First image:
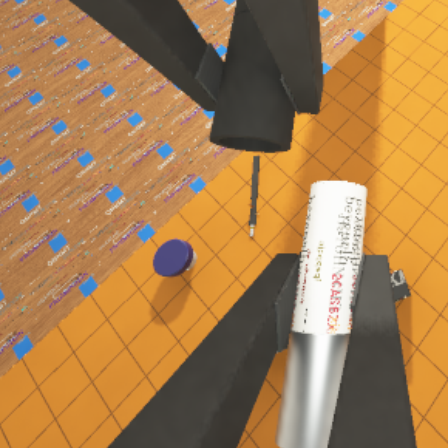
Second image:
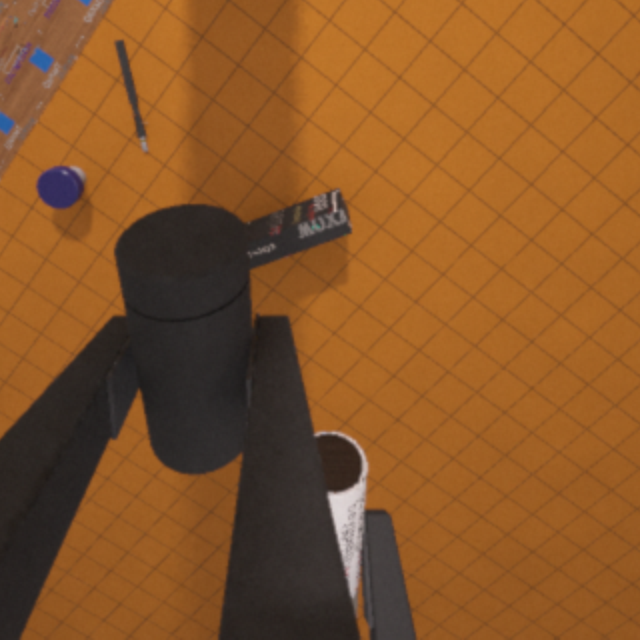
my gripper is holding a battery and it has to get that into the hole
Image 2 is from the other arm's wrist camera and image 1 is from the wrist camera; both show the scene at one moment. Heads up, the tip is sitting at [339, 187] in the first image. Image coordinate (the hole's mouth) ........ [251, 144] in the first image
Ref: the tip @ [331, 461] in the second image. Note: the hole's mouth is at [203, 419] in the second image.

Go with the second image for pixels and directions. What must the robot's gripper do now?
Swing the battery's tail end 7° away from the camera, pivoting on its tip. Move the battery 31.9 mm left and 4.3 mm away from the camera. Then push it straight in.
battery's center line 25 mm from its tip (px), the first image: [330, 269]
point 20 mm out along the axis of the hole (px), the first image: [241, 203]
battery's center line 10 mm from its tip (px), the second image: [330, 489]
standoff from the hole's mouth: 13.6 mm
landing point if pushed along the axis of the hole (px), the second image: [333, 425]
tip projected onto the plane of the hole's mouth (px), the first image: [342, 146]
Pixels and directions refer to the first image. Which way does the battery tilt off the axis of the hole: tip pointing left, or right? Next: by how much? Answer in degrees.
right, 2°
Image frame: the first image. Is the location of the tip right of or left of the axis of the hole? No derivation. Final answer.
right
